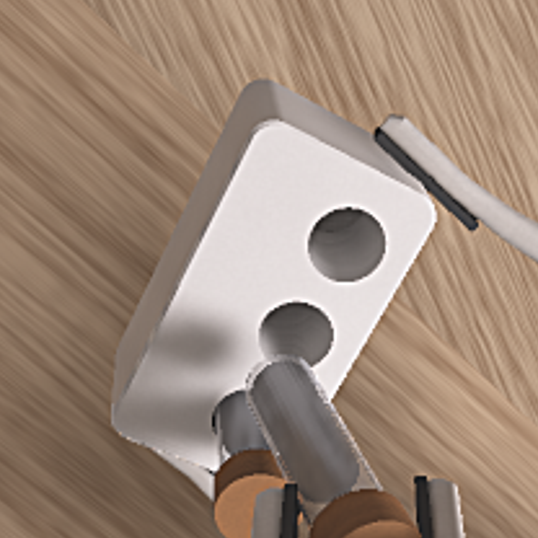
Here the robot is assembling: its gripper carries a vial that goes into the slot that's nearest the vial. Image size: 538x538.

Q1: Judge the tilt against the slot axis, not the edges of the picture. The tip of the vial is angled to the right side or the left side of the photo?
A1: It is angled to the left side.
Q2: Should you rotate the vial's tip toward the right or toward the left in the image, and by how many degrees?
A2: Toward the right, 10°
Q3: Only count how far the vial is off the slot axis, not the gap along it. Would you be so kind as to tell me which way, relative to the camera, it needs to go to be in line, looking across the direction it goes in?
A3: Toward the camera
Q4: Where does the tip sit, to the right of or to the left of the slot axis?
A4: Left
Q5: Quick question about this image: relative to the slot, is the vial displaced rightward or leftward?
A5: It's displaced leftward.
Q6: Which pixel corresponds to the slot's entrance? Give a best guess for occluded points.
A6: (296, 336)
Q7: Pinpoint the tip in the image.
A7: (278, 383)
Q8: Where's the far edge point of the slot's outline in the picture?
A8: (301, 369)
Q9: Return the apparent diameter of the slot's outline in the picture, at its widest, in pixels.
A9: 76
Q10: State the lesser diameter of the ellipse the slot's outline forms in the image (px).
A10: 68
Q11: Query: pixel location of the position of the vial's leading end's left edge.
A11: (247, 391)
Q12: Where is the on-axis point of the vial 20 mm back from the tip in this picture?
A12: (309, 441)
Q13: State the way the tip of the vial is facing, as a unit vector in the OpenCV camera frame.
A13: [-0.32, -0.55, 0.77]
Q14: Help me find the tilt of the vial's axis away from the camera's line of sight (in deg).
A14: 31
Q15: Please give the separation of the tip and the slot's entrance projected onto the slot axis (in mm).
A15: 12.6
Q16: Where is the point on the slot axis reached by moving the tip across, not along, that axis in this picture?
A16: (302, 369)
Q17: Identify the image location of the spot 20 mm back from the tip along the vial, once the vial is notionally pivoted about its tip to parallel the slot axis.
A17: (288, 443)
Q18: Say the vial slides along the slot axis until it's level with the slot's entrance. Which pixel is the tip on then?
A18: (273, 350)
